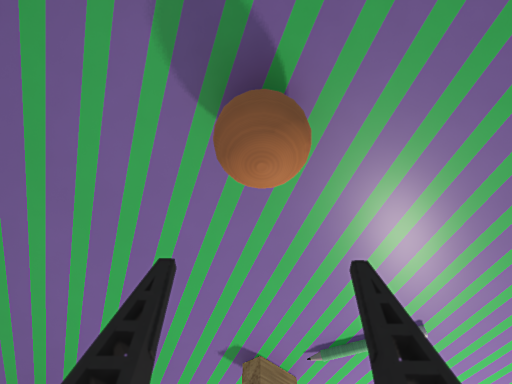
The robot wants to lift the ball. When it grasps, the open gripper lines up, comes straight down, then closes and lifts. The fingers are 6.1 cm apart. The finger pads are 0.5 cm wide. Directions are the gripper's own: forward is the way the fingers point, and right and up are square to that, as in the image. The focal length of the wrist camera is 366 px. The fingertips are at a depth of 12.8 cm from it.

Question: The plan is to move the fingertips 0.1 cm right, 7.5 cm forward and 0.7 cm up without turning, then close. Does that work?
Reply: Yes.

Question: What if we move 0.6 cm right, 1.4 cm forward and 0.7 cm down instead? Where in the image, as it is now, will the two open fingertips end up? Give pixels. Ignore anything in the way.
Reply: (200, 247) and (355, 249)

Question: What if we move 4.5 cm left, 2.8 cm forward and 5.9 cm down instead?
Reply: (114, 296) and (233, 298)
